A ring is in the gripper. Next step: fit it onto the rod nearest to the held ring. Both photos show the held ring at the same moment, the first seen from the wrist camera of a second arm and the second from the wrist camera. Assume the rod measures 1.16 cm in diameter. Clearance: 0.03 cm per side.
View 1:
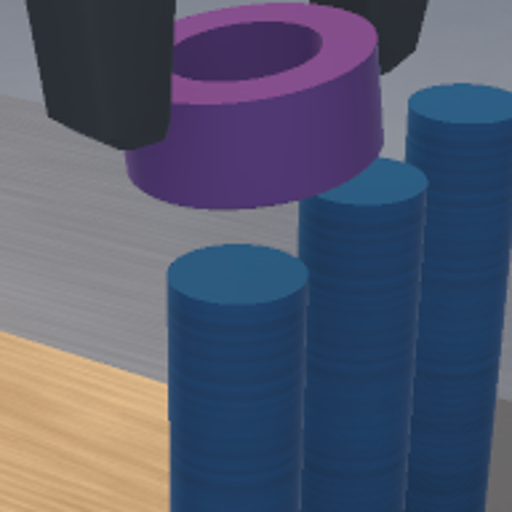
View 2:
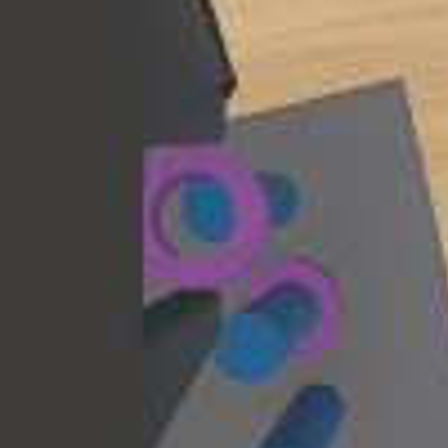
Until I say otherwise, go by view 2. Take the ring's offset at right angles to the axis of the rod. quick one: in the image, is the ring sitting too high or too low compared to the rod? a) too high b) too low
b

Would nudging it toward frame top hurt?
No

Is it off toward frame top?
No

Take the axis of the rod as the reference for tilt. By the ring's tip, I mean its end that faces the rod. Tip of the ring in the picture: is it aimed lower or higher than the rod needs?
lower

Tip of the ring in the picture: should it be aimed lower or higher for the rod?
higher

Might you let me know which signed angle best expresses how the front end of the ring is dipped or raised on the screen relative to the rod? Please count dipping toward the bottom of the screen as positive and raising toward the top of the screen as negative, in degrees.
+6°

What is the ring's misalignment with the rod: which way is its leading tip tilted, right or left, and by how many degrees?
Left, 3 degrees

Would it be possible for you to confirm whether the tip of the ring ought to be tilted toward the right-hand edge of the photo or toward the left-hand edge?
It ought to be tilted toward the right-hand edge.
